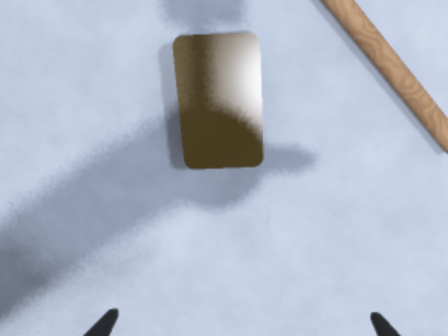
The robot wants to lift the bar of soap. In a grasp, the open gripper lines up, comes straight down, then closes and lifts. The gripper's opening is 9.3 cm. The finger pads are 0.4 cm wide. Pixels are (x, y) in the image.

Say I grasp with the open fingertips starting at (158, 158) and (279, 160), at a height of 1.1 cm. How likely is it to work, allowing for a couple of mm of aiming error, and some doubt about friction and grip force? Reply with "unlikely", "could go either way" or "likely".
could go either way
